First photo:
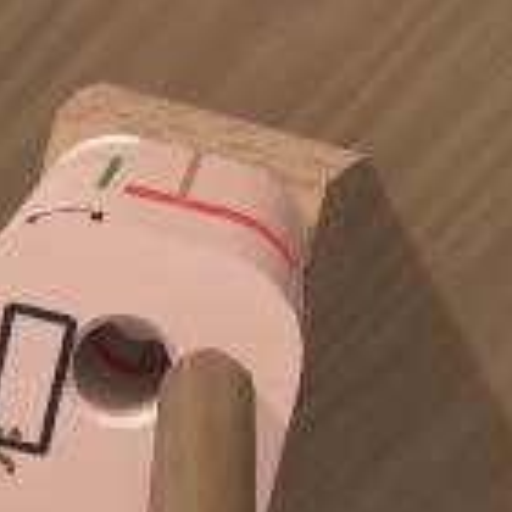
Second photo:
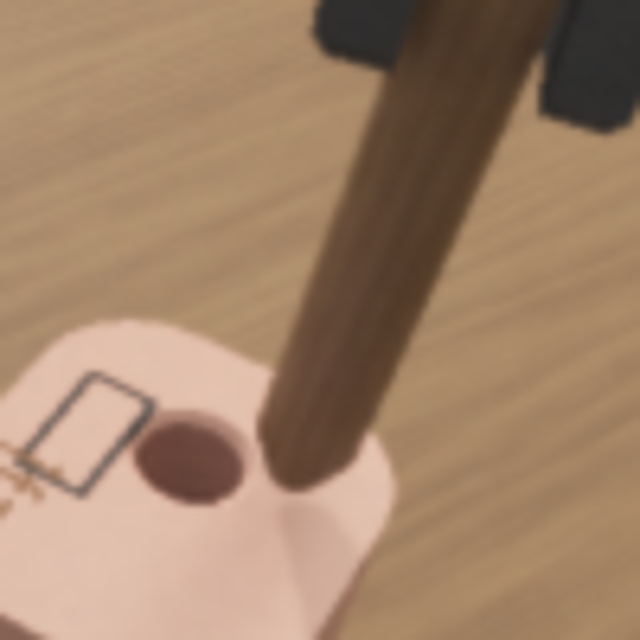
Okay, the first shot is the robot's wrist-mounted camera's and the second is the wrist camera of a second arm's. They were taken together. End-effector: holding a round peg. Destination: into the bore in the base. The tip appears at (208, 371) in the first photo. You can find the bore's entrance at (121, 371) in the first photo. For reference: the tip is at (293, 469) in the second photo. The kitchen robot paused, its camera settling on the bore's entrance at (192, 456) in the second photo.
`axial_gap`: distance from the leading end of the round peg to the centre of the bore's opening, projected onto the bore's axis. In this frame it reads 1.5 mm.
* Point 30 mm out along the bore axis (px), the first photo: (84, 468)
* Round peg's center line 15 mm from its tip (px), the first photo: (205, 443)
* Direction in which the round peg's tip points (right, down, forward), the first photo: [-0.04, -0.38, 0.92]
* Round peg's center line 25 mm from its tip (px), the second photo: (372, 278)
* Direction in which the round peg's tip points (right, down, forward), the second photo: [-0.11, 0.50, 0.86]
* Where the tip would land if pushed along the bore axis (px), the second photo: (289, 481)
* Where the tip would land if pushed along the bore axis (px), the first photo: (209, 367)

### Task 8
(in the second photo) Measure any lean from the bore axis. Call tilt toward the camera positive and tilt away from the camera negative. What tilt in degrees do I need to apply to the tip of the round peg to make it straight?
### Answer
+9.5°

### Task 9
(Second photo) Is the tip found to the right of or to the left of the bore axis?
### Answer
Right
